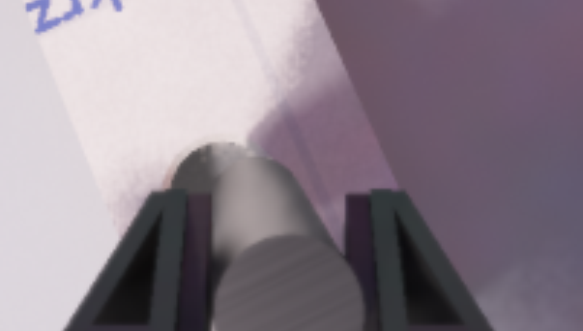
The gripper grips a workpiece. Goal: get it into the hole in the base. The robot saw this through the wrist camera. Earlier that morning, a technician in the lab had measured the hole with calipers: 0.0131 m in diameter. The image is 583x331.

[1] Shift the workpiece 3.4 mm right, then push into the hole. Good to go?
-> No. That move goes the wrong way. Move the workpiece 3.4 mm left. Then guide it straight in.
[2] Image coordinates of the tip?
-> [256, 207]
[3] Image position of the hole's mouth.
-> [222, 198]
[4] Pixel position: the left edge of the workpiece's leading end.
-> [206, 208]
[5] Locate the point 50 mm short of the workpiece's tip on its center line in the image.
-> [278, 278]
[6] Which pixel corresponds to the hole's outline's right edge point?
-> [276, 198]
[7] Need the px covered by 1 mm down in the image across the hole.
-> 8.7
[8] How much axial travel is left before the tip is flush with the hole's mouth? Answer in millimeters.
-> Hard to tell when looking along the axis: about 2 to 24 mm. A look from the side would settle it.
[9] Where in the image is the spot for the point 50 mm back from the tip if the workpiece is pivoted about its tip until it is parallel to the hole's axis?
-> [281, 262]
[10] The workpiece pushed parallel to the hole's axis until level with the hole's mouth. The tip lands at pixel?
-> [251, 196]
